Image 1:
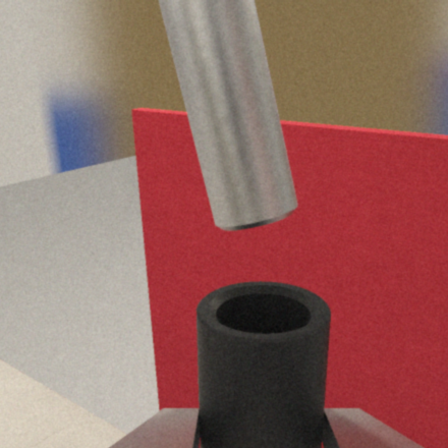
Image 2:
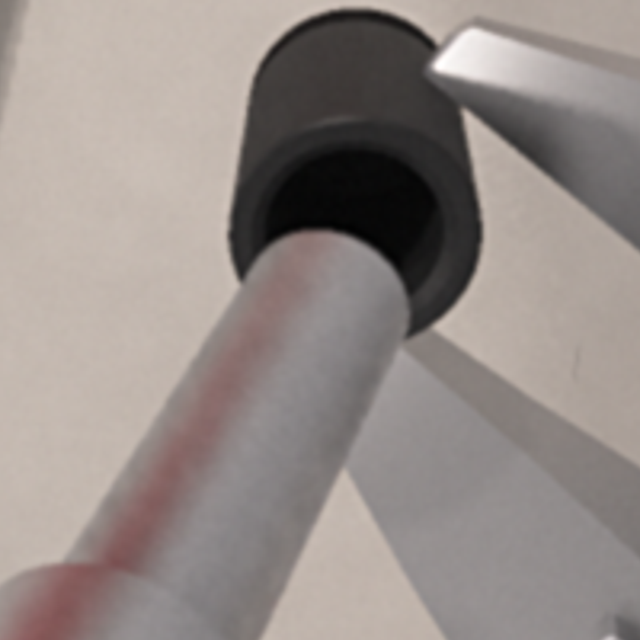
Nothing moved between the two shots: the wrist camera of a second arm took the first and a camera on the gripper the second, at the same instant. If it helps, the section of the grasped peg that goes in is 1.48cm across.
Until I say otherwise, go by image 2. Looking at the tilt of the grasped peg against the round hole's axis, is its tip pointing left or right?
right
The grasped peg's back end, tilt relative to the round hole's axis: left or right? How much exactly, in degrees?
left, 14°
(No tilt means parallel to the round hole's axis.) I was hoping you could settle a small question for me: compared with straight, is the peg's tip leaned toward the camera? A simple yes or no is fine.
Yes
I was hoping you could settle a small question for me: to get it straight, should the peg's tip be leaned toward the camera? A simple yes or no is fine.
No
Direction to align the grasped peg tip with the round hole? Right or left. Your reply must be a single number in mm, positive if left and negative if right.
-2.2
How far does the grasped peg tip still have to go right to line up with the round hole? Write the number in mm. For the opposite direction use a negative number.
2.2
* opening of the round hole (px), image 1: (263, 307)
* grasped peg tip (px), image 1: (257, 219)
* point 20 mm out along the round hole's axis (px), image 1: (265, 201)
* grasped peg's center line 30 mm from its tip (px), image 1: (215, 41)
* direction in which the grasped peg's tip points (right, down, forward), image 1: [0.24, 0.94, 0.26]
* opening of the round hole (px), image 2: (353, 237)
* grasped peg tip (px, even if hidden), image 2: (329, 300)
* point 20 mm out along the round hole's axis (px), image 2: (354, 319)
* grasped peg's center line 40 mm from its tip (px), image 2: (186, 556)
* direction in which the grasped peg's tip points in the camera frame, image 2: [0.41, -0.46, 0.78]
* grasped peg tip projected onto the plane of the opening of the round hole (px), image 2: (330, 235)
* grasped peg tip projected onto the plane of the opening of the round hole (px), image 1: (256, 303)
